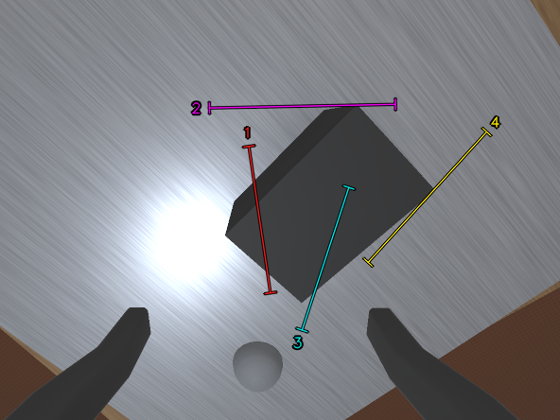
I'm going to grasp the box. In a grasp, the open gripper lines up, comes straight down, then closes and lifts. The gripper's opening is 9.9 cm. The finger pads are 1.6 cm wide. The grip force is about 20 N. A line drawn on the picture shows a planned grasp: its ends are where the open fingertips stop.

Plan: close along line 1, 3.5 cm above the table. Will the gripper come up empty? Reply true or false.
true
